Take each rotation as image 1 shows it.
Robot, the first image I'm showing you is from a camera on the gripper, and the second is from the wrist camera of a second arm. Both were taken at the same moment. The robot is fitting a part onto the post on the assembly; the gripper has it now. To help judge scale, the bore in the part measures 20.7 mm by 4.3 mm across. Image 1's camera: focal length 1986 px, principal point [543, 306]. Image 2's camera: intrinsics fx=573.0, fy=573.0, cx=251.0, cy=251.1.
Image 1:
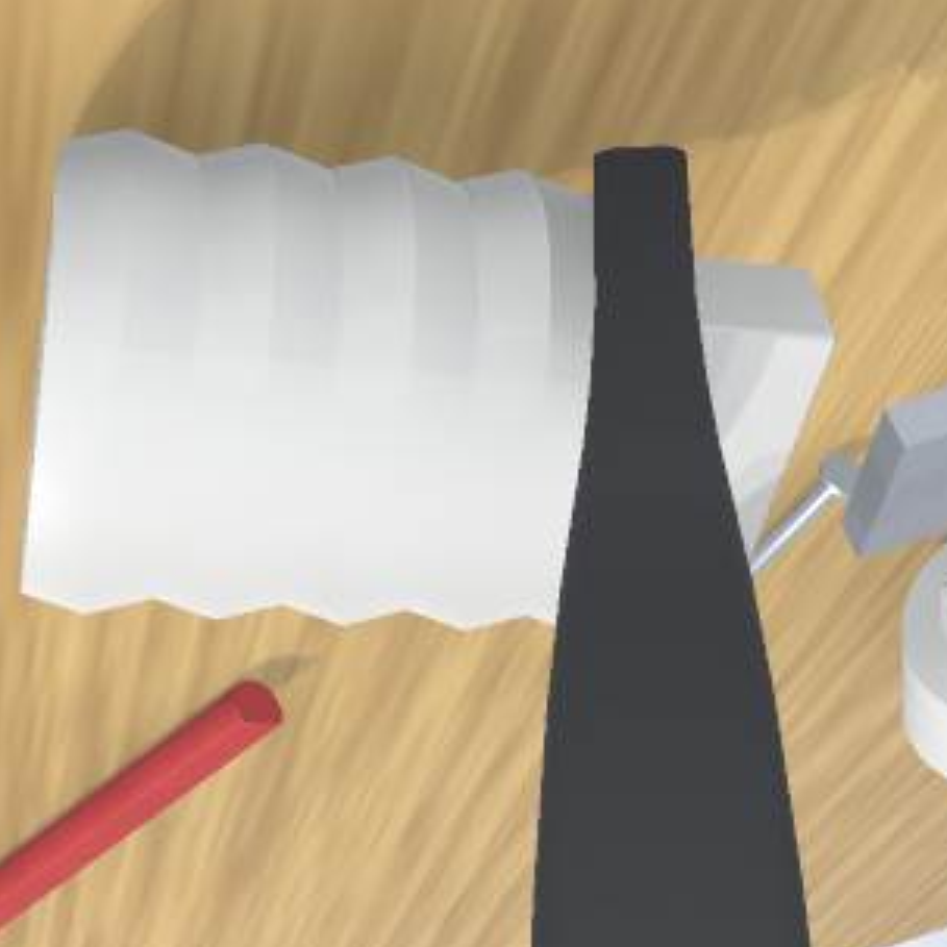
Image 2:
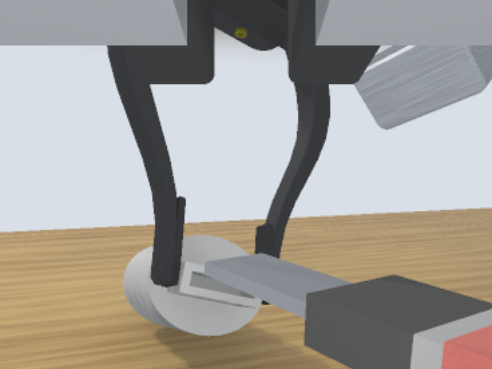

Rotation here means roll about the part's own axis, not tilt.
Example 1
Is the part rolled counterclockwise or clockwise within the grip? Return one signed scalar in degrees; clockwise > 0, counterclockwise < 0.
-2
